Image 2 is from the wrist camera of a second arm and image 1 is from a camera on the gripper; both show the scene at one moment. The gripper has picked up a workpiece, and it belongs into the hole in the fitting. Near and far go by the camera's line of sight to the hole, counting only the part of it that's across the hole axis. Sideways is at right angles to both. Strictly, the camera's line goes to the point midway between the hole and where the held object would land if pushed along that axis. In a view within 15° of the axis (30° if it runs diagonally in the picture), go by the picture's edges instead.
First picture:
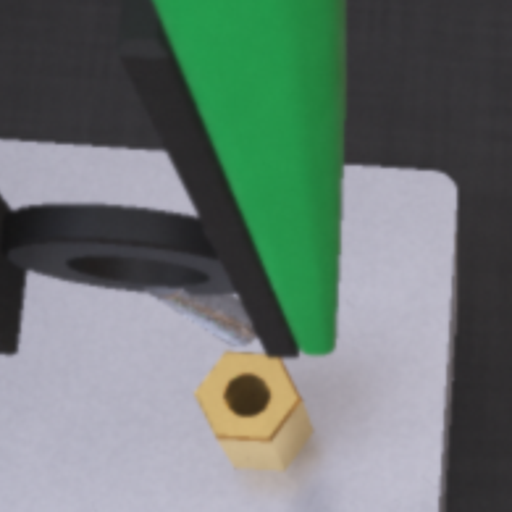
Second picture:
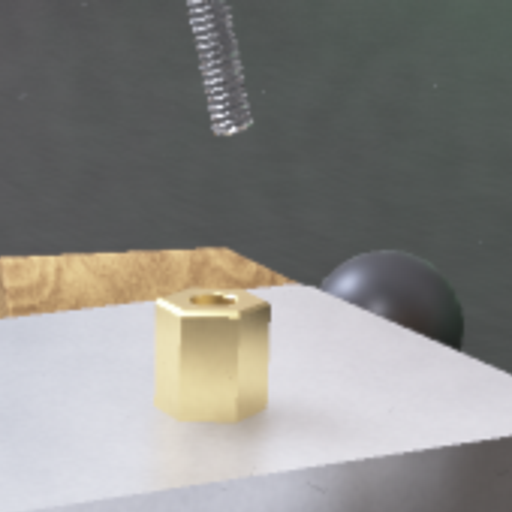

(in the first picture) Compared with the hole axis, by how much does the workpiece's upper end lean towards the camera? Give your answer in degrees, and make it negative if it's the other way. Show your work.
Tip at (239, 326)
30 mm back along its center line: (142, 256)
If it were straight, that would be at (164, 156)
The difference has a component of 77.6 px towards the camera
At about 13.15 px/mm, that's 77.6 / 13.15 = 5.9 mm
Its upper end leans asin(5.9 / 30) = 11° that way, so its tip points away from the camera
Final answer: 11
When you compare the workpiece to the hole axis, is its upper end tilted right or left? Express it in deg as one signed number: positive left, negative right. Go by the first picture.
8
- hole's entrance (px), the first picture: (247, 395)
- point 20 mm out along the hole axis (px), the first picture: (211, 320)
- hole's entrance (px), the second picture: (212, 299)
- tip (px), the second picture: (233, 128)
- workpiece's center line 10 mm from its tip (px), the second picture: (211, 23)
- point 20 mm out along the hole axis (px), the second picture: (217, 94)
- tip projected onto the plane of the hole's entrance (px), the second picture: (228, 303)
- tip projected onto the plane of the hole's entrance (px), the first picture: (266, 389)
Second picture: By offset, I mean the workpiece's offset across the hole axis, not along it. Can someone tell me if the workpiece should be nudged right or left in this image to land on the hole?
It should be nudged left.
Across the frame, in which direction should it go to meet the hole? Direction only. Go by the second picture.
left
